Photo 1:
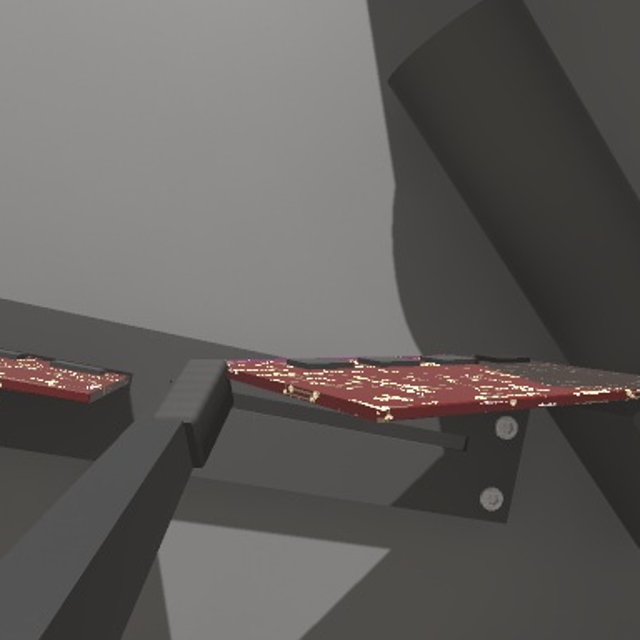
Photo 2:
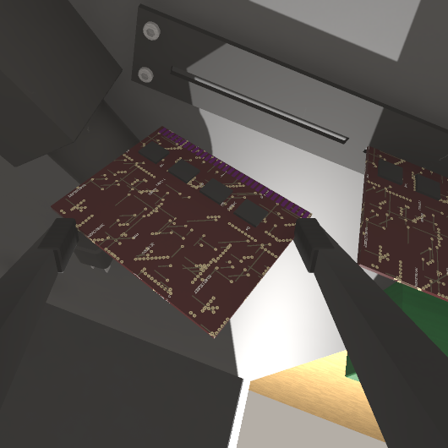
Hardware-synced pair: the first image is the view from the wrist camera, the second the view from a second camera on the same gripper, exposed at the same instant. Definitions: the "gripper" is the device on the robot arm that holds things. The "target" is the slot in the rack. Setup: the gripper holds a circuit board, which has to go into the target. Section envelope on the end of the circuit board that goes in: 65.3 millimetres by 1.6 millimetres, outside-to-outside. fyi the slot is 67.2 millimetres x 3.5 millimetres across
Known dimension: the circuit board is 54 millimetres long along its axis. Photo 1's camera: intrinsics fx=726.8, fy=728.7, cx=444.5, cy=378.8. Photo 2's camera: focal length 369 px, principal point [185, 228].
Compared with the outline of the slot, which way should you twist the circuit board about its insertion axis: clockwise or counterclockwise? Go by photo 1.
Twist it clockwise.
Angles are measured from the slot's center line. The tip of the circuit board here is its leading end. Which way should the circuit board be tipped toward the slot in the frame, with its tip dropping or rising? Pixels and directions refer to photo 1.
dropping
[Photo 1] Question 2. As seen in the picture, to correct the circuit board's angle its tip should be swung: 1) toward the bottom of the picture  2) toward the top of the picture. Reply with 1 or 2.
1
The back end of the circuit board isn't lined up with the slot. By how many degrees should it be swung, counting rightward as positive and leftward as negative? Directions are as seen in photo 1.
-21°
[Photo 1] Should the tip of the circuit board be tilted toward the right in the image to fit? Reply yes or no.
yes
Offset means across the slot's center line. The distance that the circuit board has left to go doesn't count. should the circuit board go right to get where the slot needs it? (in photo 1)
no
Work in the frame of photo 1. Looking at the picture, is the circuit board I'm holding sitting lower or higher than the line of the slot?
higher
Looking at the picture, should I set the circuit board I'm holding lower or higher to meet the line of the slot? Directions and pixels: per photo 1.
lower
